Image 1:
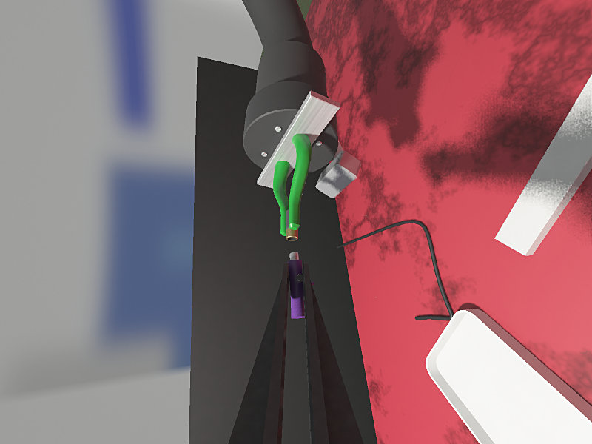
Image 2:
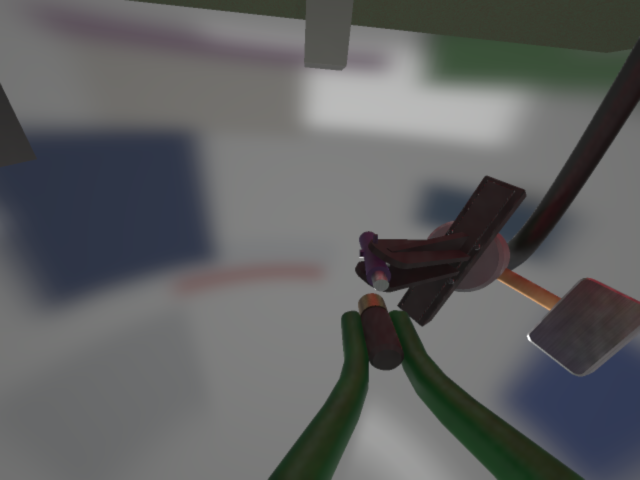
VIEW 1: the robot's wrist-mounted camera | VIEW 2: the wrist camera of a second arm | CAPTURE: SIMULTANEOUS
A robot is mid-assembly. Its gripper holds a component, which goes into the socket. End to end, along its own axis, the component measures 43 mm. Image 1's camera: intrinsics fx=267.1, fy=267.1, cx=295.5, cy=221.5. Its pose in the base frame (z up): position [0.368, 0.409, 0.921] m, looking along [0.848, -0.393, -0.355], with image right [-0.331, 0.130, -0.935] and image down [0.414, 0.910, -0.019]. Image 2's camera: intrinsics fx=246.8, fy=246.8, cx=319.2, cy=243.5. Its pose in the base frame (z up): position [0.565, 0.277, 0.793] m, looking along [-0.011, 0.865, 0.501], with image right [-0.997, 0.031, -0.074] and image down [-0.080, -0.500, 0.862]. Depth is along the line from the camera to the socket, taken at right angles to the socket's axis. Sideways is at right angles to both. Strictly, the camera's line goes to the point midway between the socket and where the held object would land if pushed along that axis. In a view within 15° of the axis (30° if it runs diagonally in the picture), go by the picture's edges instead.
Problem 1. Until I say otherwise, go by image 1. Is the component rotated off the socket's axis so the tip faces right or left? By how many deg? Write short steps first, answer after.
Tip at (294, 253)
30 mm back along its center line: (297, 296)
If it were straight, that would be at (293, 297)
The difference has a component of 3.6 px right
At about 1.52 px/mm, that's 3.6 / 1.52 = 2.4 mm
Its tail end leans asin(2.4 / 30) = 5° that way, so its tip points left
Answer: Left, 5 deg

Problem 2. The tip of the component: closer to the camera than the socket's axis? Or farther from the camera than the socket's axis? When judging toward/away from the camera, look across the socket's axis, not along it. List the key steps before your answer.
Image 1: tip at (294, 253), socket at (291, 238)
Image 2: tip at (381, 285), socket at (370, 303)
Let g be the gap along the axis, d the offset away from image 1's camera, and s the offset to the right in image 1
s ≈ 1.5 mm
In image 1 it looks 10.4 mm out along the axis: 0.92 g + 0.38 d = 10.4
In image 2 it looks 5.9 mm across the axis (right is positive): -0.76 d + 0.65 s = 5.9
Solving: g = 14.0 mm, d = -6.5 mm
Answer: Closer

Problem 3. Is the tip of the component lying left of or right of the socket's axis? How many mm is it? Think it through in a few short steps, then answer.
Tip at (294, 253), socket at (291, 238)
Gap along the axis ≈ 13.9 mm
Pushed straight in, it lands at (294, 235)
Its miss has a component of 2.1 px right
Scale that way ≈ 1.35 px/mm
Offset = 2.1 / 1.35 = 1.6 mm
Answer: Right, 1.6 mm
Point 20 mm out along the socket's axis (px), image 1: (291, 264)
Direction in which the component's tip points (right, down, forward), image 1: [-0.08, -0.90, 0.44]
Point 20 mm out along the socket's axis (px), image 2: (362, 275)
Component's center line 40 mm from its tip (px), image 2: (368, 241)
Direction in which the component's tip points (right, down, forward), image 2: [-0.05, 0.44, -0.90]
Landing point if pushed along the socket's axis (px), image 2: (389, 306)

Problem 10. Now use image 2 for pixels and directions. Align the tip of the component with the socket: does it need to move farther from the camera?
No
